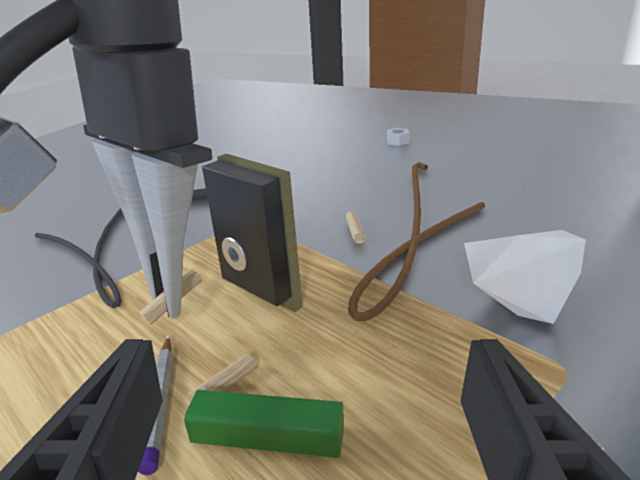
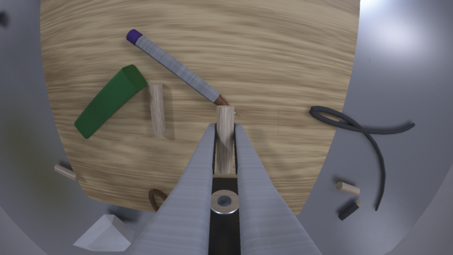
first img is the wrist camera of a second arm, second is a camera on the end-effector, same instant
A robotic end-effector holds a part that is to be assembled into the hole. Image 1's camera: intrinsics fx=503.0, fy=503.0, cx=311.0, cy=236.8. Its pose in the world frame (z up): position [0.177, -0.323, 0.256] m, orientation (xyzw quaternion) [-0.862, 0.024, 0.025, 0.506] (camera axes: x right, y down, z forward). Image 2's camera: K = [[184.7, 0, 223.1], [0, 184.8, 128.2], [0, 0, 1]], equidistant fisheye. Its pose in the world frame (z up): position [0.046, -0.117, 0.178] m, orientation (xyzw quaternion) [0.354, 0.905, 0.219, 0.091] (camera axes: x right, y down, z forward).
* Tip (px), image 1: [196, 275]
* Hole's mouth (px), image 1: [233, 254]
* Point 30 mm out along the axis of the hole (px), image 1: [196, 275]
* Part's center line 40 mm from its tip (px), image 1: [144, 318]
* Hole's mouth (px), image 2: [224, 200]
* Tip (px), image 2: [224, 170]
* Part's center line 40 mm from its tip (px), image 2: [225, 106]
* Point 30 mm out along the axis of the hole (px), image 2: [224, 170]
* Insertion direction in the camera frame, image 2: [0.00, 0.89, 0.46]
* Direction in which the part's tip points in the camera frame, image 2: [-0.01, 0.97, 0.23]
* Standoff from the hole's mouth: 30.1 mm
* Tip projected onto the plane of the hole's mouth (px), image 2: [224, 200]
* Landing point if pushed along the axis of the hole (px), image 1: [233, 254]
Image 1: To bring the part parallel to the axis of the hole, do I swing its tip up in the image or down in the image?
Down
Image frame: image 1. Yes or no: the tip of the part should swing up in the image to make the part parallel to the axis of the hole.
No
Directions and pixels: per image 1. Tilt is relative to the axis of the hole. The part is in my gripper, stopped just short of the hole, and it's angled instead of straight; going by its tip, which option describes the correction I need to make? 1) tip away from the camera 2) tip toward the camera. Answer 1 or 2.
1
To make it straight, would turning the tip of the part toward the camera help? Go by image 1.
No
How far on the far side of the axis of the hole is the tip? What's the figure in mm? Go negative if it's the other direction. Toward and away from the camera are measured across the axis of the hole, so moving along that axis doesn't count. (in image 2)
-0.1
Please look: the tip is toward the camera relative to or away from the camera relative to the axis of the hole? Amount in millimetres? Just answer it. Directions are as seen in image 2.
Toward, 0.1 mm
